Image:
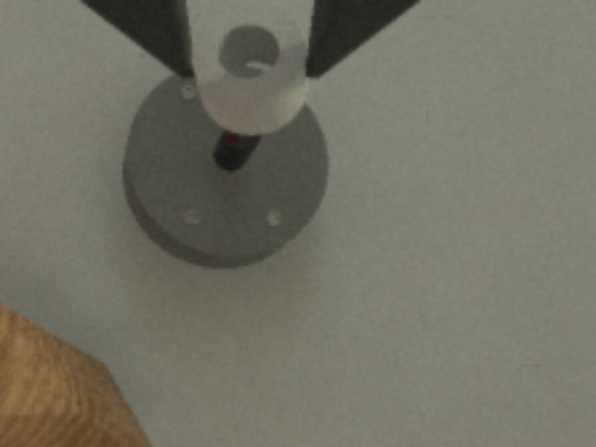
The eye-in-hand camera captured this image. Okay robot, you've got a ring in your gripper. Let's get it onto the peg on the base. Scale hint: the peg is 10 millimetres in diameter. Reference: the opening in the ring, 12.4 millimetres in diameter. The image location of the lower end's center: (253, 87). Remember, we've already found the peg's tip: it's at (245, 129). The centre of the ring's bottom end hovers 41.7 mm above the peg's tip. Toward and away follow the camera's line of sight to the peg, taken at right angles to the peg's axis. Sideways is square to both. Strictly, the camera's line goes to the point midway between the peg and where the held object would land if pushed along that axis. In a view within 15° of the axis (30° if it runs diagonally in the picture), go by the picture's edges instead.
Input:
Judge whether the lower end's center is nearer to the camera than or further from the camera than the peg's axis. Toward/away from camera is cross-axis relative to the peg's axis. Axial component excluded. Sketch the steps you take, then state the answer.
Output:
Lower end at (253, 87), peg at (245, 129)
Gap along the axis ≈ 41.7 mm
Pushed straight on, it lands at (218, 152)
Its miss has a component of 32.7 px nearer to the camera
Scale that way ≈ 3.49 px/mm
Offset = 32.7 / 3.49 = 9.4 mm
Answer: Nearer
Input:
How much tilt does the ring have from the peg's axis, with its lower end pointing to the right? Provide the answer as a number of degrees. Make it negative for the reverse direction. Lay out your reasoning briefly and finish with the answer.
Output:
Lower end at (253, 87)
10 mm back along its center line: (250, 64)
If it were straight, that would be at (264, 67)
The difference has a component of 14.1 px to the left
At about 4.9 px/mm, that's 14.1 / 4.9 = 2.9 mm
Its top leans asin(2.9 / 10) = 17° that way, so its lower end points to the right
Answer: +17
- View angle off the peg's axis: 25°
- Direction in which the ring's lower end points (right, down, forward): [0.08, 0.31, 0.95]
